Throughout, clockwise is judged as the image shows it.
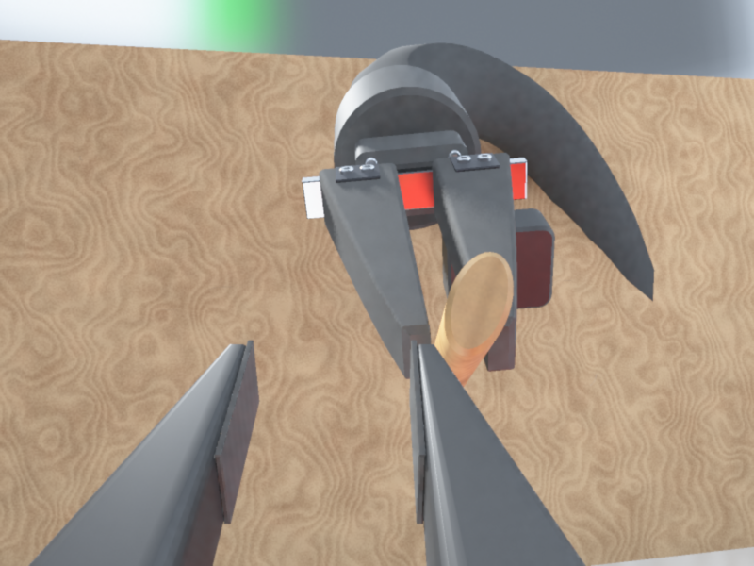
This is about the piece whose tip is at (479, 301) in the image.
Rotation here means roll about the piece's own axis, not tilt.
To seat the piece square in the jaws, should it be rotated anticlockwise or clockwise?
Anticlockwise
